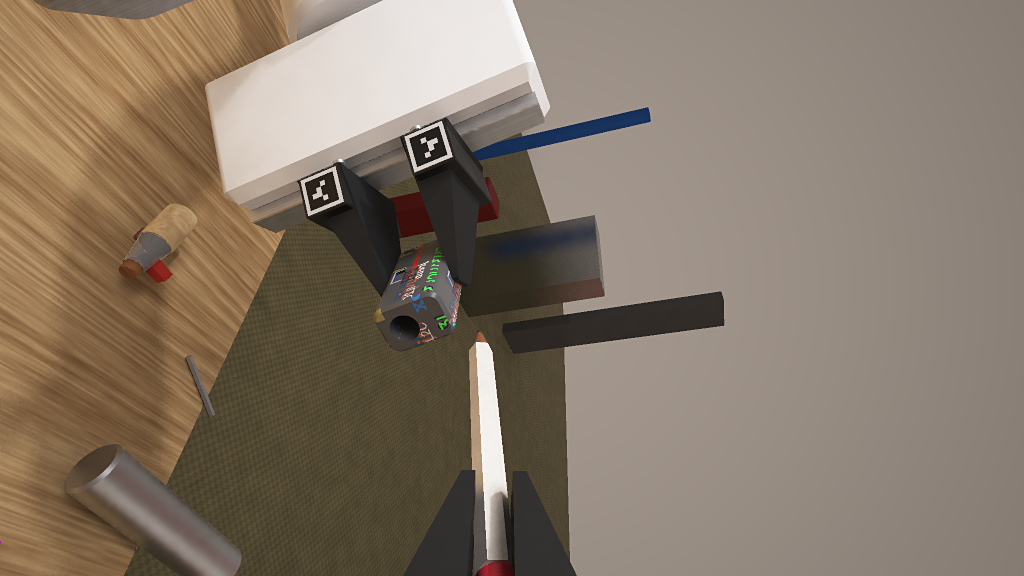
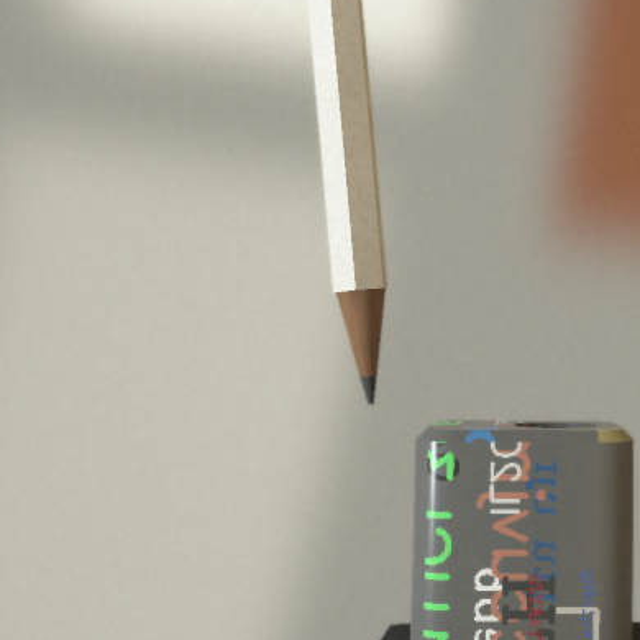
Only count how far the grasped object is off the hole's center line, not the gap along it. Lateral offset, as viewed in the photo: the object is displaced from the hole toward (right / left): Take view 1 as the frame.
Right
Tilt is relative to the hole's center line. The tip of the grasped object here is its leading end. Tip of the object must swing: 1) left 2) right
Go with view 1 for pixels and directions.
2
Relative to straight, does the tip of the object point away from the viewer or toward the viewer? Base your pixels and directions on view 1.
away
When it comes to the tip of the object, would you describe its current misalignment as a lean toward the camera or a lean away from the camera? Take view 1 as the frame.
Away
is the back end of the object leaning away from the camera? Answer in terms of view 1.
no
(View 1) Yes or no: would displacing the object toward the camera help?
No
